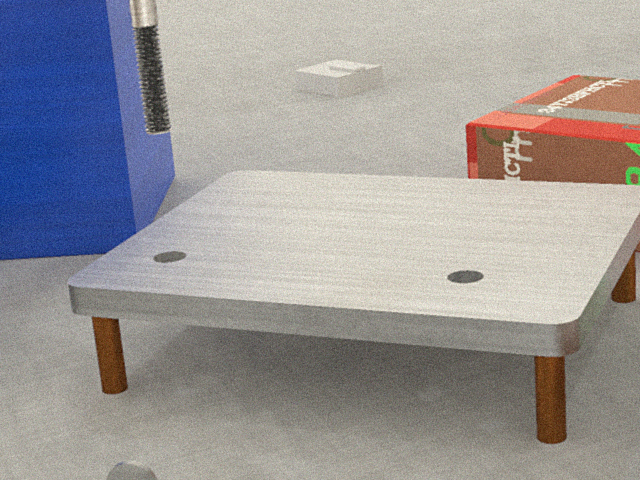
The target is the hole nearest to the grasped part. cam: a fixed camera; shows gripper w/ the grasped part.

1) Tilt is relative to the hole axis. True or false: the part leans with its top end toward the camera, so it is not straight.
False
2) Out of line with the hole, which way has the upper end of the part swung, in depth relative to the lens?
Away from the lens
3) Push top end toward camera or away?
toward
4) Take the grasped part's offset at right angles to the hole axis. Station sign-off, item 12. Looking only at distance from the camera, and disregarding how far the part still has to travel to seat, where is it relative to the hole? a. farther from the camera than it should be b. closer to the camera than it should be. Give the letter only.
b
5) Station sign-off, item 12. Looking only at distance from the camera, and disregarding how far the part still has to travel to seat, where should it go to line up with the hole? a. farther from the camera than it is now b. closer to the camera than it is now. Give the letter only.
a
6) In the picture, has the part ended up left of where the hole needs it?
No
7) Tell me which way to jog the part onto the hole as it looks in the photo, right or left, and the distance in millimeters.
Left, 0.8 millimeters
